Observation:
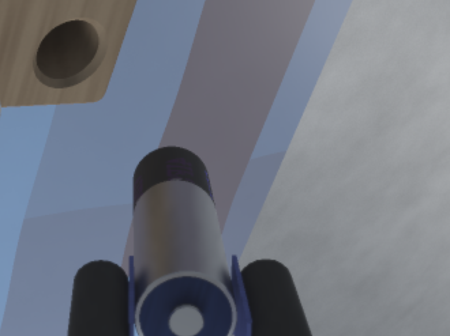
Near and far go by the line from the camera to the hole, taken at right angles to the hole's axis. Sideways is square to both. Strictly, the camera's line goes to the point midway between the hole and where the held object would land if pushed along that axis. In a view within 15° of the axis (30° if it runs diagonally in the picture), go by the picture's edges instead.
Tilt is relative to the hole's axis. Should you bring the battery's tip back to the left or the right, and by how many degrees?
The left, 12°

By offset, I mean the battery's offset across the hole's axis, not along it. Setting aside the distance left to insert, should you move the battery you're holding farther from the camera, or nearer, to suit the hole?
Nearer

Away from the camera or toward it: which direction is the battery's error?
Away from the camera.

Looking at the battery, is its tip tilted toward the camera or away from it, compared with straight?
away

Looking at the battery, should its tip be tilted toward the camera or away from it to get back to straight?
toward

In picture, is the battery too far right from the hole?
No

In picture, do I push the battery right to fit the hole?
Yes
